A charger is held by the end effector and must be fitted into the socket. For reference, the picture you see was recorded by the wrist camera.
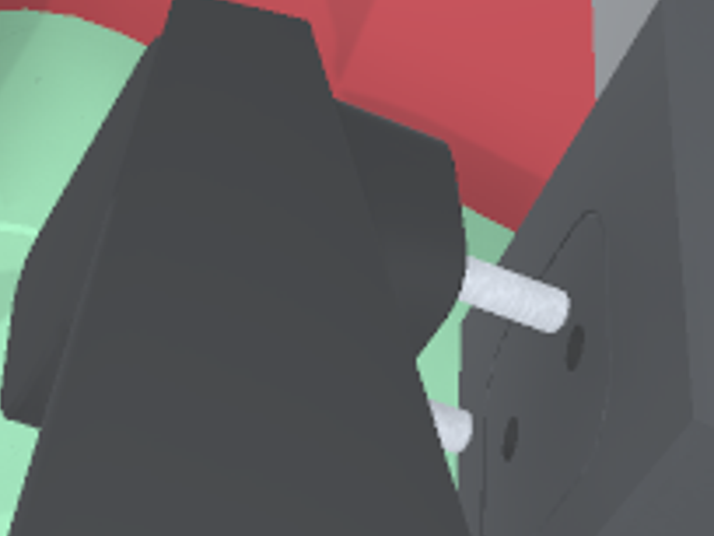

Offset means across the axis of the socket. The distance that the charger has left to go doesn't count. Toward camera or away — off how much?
4.9 mm toward the camera.
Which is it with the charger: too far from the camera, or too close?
Too close to the camera, 4.9 mm.
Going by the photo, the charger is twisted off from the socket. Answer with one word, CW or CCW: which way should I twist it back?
CW
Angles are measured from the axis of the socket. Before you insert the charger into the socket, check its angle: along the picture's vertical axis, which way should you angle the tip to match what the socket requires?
Up
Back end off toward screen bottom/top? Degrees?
Toward screen top, 6°
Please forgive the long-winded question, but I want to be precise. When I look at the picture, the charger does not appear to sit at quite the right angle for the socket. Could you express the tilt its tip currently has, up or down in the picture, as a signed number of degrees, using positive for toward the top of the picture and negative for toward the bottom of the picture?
-6°
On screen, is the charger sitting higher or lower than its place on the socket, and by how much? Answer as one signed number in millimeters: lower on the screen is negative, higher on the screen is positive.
+1.3 mm
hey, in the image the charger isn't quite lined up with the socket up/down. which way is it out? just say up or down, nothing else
up
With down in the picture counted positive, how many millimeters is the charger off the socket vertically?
-1.3 mm
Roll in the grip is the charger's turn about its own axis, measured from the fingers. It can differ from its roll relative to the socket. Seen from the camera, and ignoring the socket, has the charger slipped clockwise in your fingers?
Yes
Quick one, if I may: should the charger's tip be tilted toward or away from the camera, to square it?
Toward
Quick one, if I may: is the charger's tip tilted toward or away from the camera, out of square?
Away
